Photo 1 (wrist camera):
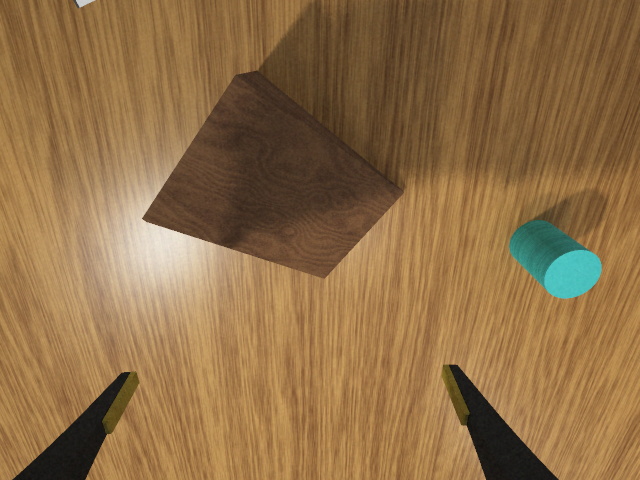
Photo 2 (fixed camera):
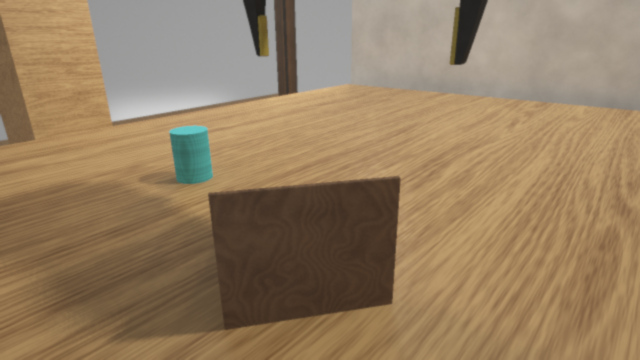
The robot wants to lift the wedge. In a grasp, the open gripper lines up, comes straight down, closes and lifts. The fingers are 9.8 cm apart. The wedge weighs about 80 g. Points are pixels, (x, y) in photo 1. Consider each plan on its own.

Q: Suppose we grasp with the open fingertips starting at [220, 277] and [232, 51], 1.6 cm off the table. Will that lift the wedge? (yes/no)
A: no

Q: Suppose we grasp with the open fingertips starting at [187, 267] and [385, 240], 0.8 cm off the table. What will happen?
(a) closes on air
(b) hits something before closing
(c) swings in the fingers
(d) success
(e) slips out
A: e

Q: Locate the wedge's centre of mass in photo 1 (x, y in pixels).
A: [269, 179]
